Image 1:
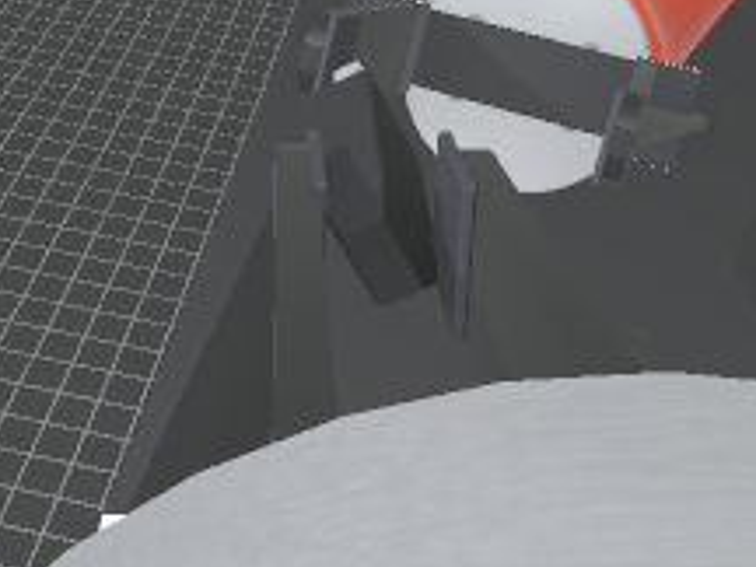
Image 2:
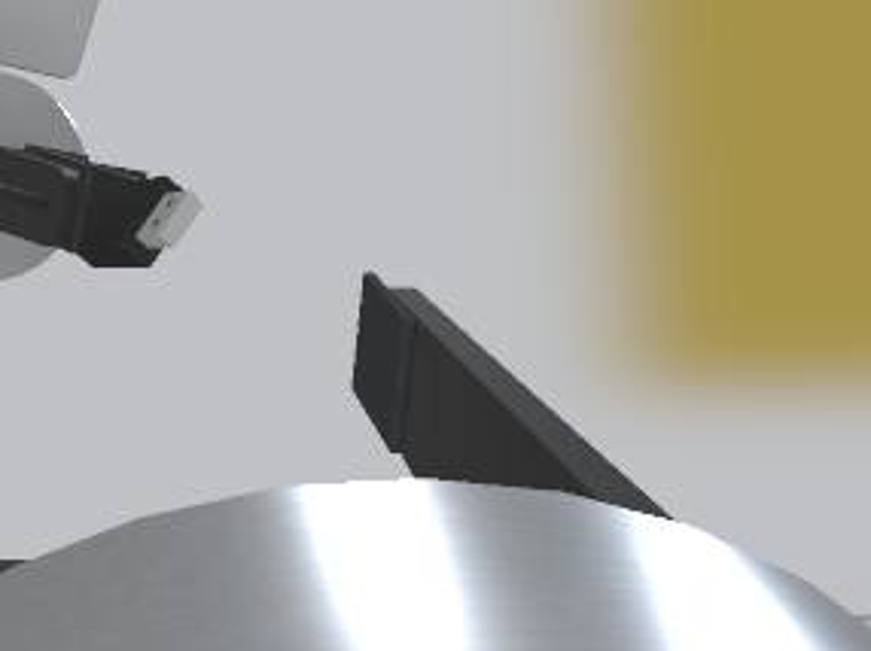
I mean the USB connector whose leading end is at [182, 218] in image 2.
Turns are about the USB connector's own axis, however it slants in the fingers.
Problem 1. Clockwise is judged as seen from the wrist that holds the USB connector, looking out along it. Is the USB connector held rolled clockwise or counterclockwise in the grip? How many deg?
counterclockwise, 30°
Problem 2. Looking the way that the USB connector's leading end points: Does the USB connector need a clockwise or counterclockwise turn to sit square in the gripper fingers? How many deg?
clockwise, 30°
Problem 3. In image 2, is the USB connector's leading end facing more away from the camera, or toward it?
toward
